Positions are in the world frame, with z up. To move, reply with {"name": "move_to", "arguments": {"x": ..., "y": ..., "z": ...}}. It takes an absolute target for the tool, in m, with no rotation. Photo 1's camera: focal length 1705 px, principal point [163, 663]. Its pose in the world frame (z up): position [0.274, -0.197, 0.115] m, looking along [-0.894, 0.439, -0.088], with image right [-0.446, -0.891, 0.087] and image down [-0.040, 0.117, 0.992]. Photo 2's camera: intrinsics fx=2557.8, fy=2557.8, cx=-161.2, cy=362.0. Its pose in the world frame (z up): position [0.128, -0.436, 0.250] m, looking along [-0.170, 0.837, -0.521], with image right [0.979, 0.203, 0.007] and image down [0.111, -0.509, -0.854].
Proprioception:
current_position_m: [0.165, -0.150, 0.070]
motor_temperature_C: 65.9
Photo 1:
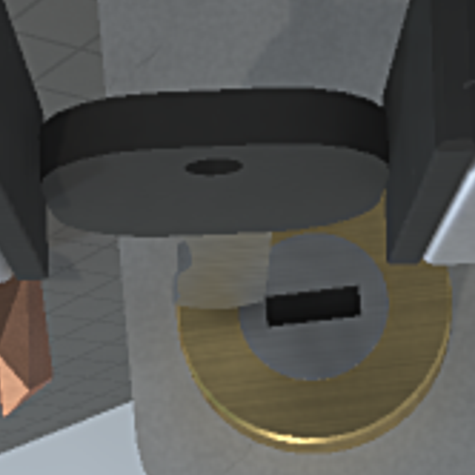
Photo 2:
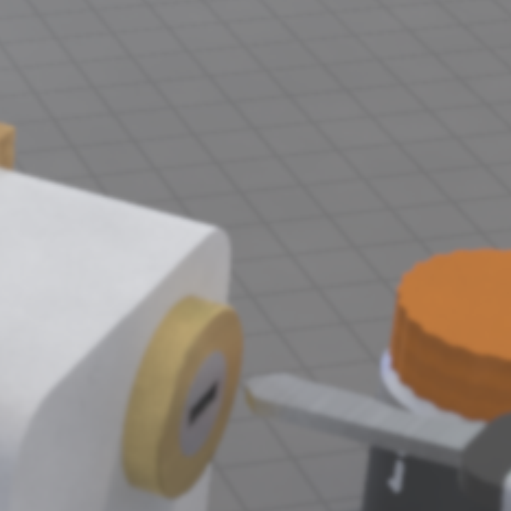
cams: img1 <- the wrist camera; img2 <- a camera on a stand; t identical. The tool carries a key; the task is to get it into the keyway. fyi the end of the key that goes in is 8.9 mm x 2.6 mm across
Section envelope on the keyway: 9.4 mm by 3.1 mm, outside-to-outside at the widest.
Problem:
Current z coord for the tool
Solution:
0.070
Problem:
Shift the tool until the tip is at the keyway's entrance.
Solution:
{"name": "move_to", "arguments": {"x": 0.159, "y": -0.158, "z": 0.071}}
